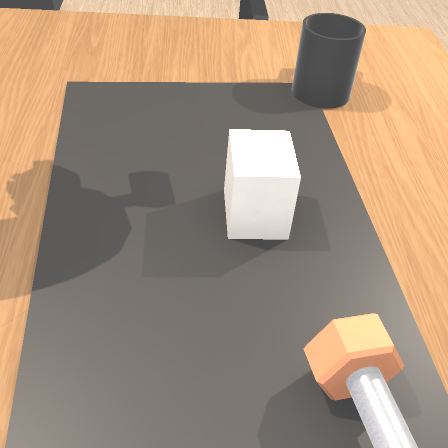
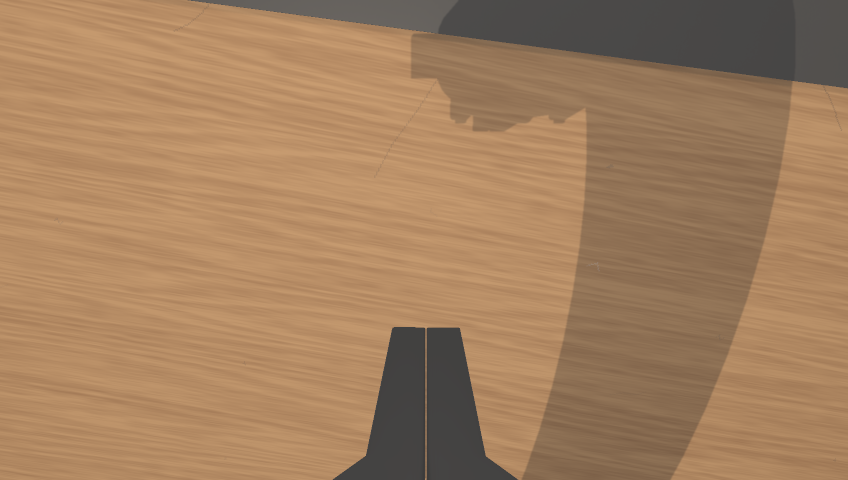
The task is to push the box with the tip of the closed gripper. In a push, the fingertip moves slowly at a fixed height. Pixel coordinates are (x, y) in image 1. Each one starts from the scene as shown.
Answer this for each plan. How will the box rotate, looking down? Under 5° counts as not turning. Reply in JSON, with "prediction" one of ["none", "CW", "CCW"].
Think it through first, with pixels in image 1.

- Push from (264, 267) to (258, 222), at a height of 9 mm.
Center of mass: (259, 184)
The line of the push goes through the center of mass.
That leaves almost no lever to turn it.
Answer: {"prediction": "none"}

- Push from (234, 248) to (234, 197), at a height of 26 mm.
Center of mass: (259, 184)
Looking along the push, its line passes 21 mm left of the center of mass.
Pushing on the left turns it clockwise.
Answer: {"prediction": "CW"}

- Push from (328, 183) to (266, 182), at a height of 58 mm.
Center of mass: (259, 184)
Looking along the push, its line passes 26 mm left of the center of mass.
Pushing on the left turns it clockwise.
Answer: {"prediction": "CW"}
